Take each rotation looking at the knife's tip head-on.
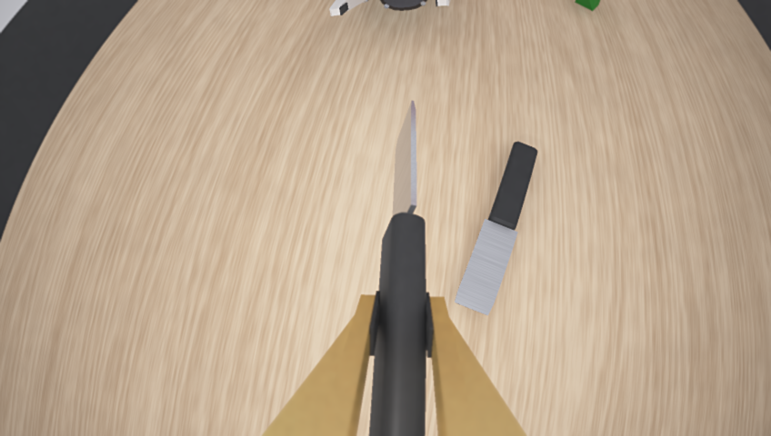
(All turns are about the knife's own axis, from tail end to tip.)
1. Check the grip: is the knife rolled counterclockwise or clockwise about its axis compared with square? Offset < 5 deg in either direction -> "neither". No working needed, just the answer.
Counterclockwise
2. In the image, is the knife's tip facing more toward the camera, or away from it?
Away
